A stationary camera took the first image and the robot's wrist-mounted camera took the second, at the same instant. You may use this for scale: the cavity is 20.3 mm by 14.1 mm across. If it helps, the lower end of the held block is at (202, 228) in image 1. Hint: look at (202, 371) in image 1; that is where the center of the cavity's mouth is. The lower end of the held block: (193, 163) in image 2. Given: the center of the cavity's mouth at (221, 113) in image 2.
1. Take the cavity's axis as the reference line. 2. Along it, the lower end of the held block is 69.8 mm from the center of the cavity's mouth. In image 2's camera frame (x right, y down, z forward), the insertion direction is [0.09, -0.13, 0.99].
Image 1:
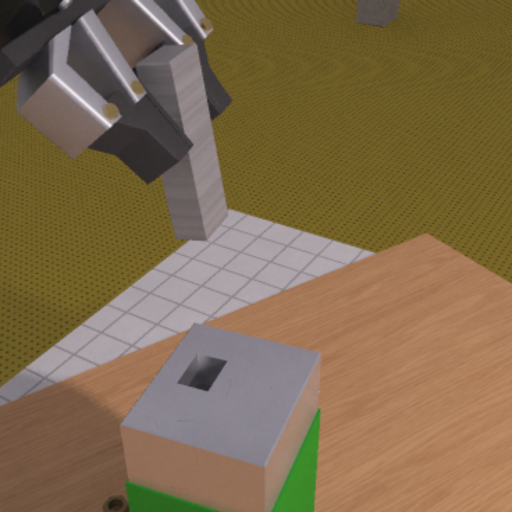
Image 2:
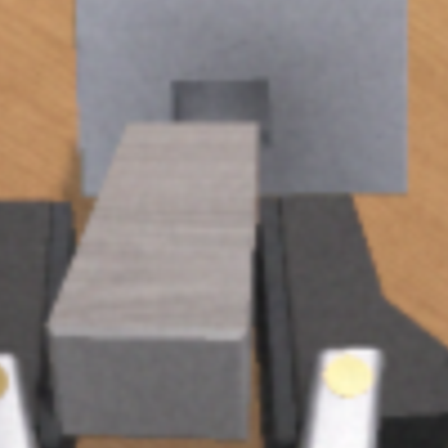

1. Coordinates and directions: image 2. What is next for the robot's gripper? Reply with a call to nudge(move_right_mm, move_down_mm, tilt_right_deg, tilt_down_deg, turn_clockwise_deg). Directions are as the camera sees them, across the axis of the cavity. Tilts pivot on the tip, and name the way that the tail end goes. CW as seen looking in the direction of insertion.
nudge(0.3, 3.6, -1, -8, -1)
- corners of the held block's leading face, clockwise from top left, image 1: (199, 216), (225, 218), (206, 241), (179, 239)
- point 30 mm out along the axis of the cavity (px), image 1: (198, 314)
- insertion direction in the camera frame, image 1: [0.01, 0.79, 0.61]
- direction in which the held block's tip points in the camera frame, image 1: [0.15, 0.81, 0.56]
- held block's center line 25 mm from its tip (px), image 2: (179, 231)
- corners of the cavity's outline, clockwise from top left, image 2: (171, 80), (269, 79), (270, 146), (173, 148)
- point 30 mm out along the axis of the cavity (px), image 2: (212, 139)
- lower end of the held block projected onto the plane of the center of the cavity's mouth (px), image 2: (219, 96)
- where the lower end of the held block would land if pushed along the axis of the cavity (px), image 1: (210, 373)

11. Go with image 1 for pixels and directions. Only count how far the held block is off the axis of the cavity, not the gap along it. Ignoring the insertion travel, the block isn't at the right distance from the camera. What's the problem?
It's too close to the camera.

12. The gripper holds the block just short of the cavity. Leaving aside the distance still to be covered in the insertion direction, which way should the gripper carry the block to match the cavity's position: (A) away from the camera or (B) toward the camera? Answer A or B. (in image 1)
A

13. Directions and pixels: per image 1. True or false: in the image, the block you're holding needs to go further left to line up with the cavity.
True

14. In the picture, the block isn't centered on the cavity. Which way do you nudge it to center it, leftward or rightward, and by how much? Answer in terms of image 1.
Leftward, 3.3 mm
